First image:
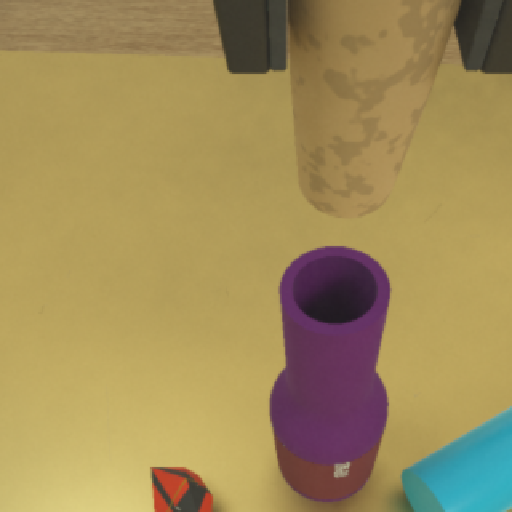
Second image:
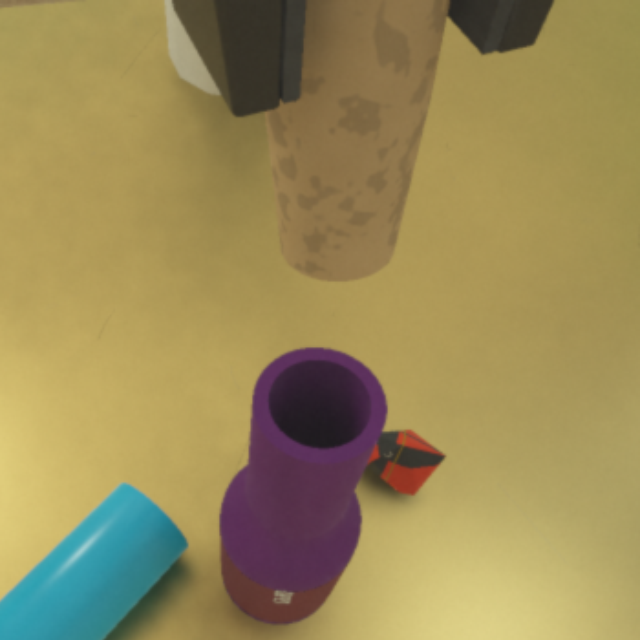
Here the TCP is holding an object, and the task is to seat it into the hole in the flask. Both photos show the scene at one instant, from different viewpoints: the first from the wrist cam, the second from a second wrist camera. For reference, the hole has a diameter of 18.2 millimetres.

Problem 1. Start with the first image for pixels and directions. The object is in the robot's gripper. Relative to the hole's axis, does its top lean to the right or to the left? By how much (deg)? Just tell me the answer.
Right, 3 degrees
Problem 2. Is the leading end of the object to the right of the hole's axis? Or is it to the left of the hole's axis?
Right
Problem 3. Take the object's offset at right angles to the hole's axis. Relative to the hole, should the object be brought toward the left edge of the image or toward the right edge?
It should be brought toward the left edge.
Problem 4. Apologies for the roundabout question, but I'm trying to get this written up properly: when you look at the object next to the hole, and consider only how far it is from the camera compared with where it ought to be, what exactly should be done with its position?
Move it farther from the camera
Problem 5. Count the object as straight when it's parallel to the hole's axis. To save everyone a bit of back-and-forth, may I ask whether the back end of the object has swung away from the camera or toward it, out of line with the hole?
Toward
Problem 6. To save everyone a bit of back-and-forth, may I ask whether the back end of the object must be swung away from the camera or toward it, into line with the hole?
Away
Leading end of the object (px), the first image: (345, 177)
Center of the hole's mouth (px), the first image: (334, 288)
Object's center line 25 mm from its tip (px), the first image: (368, 26)
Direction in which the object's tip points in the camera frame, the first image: [0.00, 0.32, 0.95]
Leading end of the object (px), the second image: (337, 243)
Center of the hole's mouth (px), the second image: (319, 402)
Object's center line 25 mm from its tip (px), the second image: (349, 30)
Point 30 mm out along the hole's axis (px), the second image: (349, 285)
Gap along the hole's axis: 0.0334 m
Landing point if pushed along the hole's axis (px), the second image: (308, 383)
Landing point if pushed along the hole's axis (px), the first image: (337, 305)
